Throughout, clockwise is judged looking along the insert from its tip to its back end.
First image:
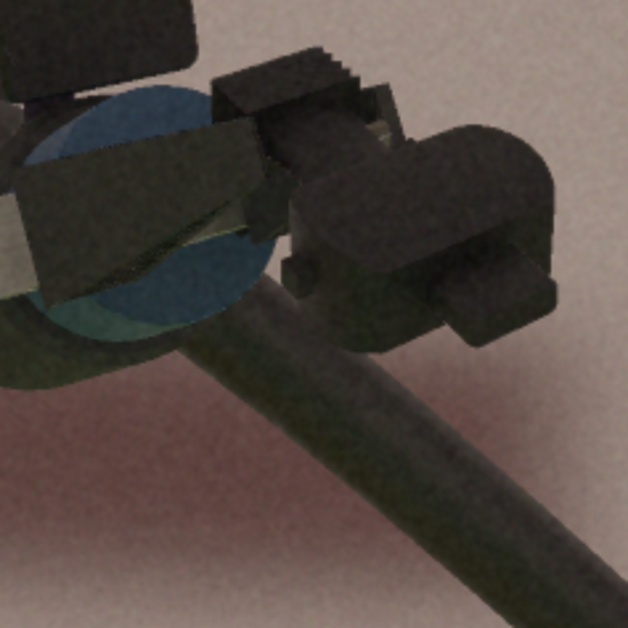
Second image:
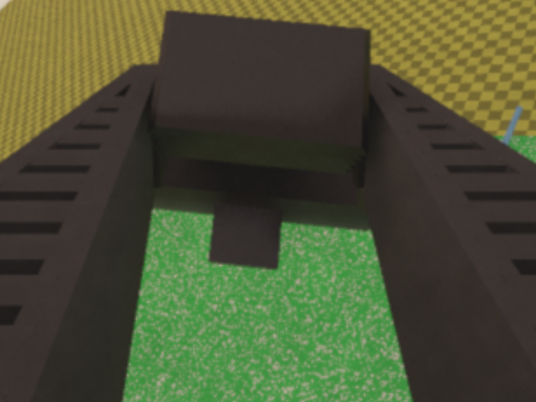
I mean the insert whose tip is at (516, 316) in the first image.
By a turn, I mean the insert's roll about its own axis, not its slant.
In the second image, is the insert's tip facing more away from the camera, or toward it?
away

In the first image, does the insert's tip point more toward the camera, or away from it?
toward

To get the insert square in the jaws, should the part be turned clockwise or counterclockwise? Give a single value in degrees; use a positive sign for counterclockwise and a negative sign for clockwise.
-6

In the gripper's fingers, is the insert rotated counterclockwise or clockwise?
counterclockwise
